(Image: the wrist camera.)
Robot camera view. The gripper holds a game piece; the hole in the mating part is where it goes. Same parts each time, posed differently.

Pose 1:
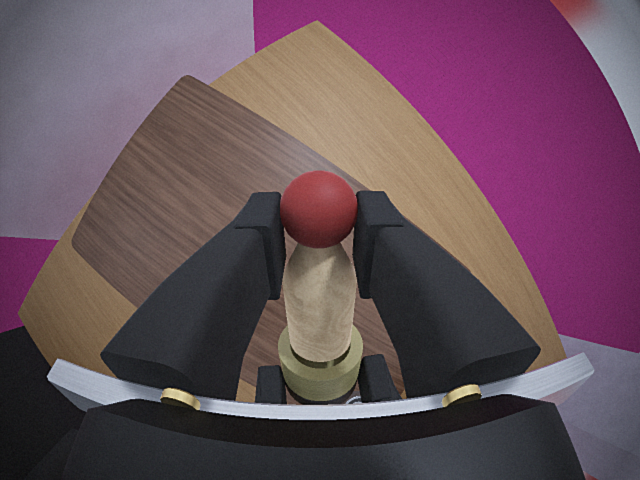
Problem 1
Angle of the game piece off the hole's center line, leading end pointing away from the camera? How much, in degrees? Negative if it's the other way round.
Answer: 0
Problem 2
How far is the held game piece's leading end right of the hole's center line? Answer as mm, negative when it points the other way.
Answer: 0.0
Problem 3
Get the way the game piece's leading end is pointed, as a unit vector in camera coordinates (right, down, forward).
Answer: [0.01, 0.85, 0.52]
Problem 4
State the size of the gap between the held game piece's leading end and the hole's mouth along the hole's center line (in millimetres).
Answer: 4.6 mm

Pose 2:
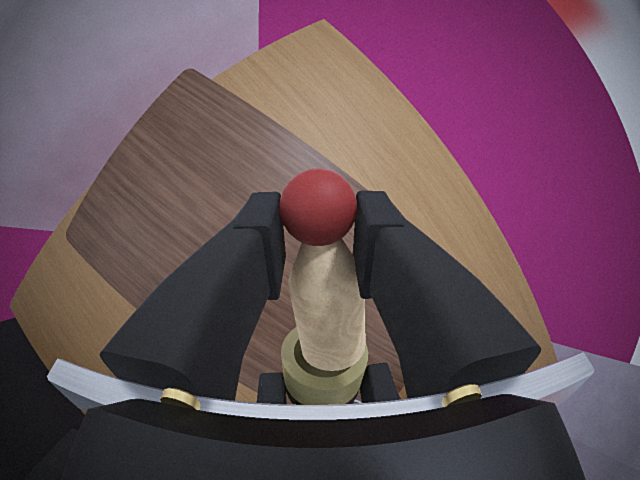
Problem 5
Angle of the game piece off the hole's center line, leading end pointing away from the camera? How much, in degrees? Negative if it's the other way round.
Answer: -6
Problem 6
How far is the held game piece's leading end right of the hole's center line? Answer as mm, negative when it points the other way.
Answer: 3.6
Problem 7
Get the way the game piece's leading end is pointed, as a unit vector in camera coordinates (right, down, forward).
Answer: [0.10, 0.90, 0.42]
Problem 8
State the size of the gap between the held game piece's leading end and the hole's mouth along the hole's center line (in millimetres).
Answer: 5.5 mm

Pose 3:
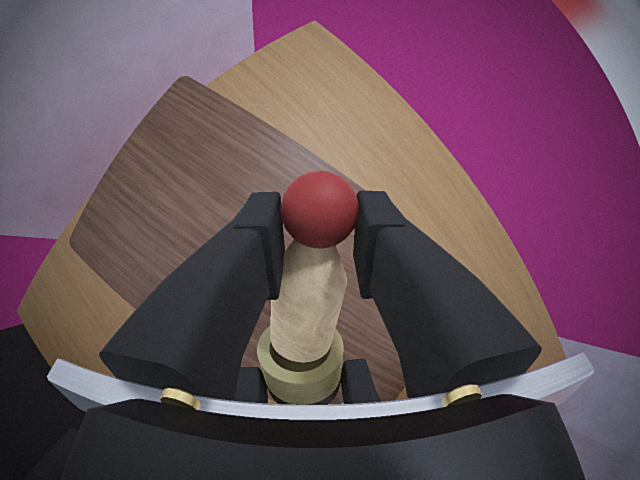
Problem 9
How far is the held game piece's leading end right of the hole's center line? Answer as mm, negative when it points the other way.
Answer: 0.9
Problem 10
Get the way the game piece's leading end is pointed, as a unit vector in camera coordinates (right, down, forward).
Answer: [-0.13, 0.85, 0.51]
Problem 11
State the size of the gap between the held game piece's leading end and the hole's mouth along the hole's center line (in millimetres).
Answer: 3.9 mm

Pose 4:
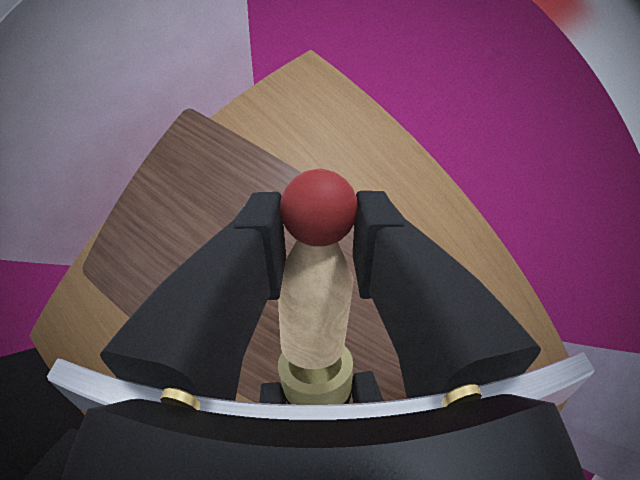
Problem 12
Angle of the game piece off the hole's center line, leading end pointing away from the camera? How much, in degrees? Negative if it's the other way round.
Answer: 0
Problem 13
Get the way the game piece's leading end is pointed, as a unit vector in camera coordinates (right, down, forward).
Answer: [-0.05, 0.90, 0.44]
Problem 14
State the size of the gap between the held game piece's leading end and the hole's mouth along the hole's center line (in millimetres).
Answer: 25.3 mm

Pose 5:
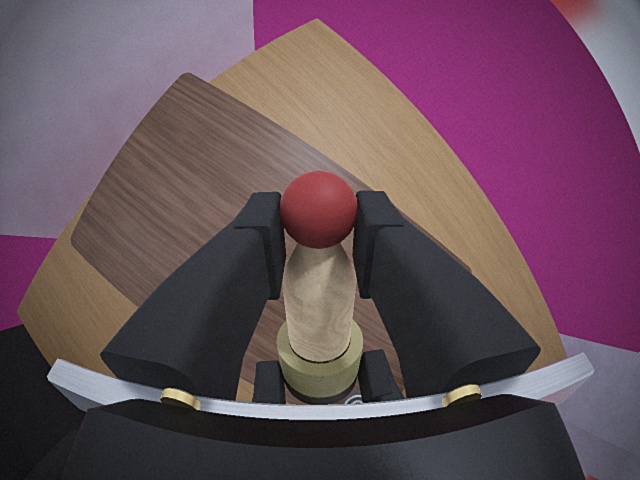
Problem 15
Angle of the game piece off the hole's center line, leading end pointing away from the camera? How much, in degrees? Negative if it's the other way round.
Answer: 0
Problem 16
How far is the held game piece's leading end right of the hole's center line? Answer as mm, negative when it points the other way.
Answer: -0.1
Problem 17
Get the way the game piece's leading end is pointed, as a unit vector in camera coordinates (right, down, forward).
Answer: [0.00, 0.85, 0.53]
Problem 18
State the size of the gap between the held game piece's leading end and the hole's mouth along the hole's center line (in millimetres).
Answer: 1.1 mm

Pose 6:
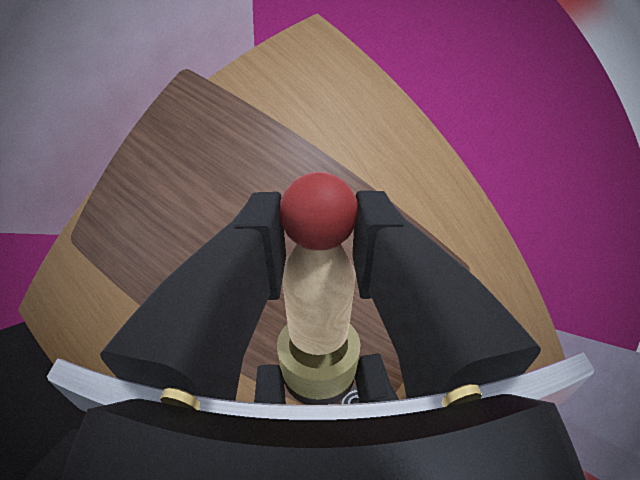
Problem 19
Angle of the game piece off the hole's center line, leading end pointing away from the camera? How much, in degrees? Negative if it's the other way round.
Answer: 3
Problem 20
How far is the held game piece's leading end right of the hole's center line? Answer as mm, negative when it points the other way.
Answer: 0.1
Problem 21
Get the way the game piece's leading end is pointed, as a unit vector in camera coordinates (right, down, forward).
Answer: [0.00, 0.81, 0.59]
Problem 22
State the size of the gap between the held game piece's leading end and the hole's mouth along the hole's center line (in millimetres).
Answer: 6.3 mm

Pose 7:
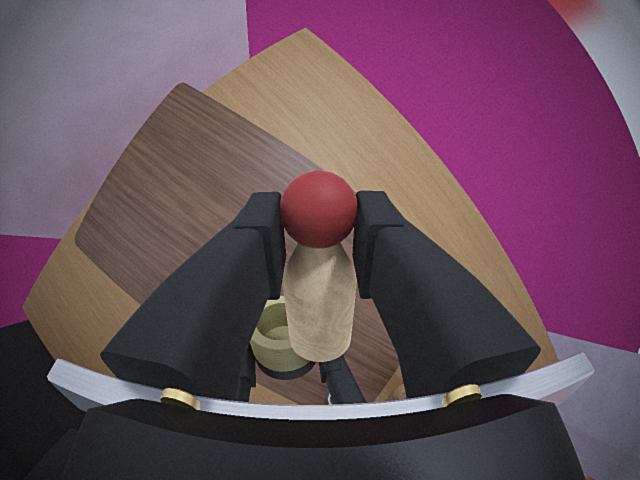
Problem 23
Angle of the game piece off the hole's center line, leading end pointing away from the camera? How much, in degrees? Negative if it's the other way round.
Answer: 0
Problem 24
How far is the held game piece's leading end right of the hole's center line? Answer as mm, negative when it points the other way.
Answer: 18.8
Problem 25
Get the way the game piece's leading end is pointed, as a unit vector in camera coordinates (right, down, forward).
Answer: [0.01, 0.85, 0.52]
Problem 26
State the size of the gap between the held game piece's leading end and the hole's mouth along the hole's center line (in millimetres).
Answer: 13.7 mm
